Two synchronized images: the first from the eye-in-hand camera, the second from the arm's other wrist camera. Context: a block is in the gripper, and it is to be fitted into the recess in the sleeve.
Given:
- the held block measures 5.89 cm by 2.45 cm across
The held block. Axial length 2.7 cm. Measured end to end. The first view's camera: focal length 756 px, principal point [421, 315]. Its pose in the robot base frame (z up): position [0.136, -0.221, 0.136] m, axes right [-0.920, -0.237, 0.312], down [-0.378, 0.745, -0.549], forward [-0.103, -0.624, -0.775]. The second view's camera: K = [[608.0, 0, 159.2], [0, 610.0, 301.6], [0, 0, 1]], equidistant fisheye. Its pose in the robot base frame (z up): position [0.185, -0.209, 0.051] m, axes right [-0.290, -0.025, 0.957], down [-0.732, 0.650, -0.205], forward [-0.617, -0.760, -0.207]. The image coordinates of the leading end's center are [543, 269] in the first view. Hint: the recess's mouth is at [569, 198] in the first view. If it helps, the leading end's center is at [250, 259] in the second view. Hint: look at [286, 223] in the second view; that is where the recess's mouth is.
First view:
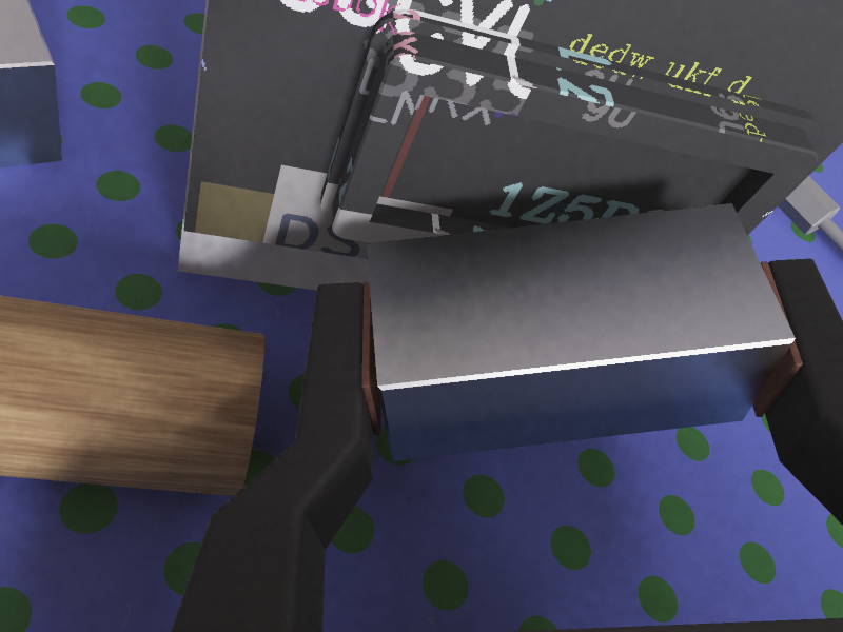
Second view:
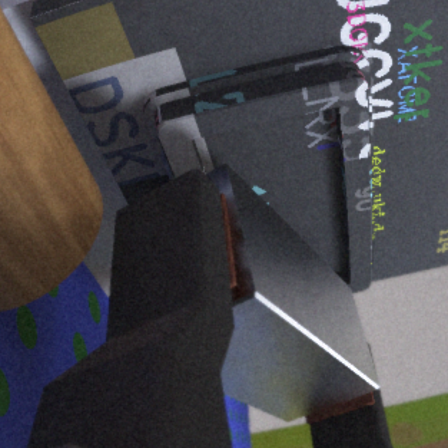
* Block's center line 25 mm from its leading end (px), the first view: [574, 394]
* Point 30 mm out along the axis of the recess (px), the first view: [603, 347]
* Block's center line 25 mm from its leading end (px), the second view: [273, 364]
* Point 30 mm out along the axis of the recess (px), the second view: [313, 342]
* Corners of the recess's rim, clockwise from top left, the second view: [191, 140], [339, 106], [350, 283], [247, 305]
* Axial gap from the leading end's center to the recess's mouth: 8.6 mm
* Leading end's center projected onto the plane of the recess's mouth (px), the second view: [244, 228]
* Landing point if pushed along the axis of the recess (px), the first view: [536, 231]
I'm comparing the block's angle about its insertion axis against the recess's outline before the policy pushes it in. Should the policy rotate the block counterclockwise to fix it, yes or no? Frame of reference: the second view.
No.
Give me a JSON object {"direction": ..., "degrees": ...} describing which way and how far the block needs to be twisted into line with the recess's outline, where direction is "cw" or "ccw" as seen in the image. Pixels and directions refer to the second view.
{"direction": "cw", "degrees": 21.1}
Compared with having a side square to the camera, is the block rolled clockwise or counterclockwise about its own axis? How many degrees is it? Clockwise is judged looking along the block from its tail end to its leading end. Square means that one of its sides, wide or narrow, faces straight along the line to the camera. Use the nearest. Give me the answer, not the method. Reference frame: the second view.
Counterclockwise, 23.0°
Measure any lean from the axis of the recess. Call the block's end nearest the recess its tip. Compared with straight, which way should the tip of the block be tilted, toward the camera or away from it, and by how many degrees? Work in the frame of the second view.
Away from the camera, 1.6°
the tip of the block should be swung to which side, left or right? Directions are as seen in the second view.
right
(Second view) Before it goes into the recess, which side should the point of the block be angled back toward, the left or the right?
It should be angled back toward the right.
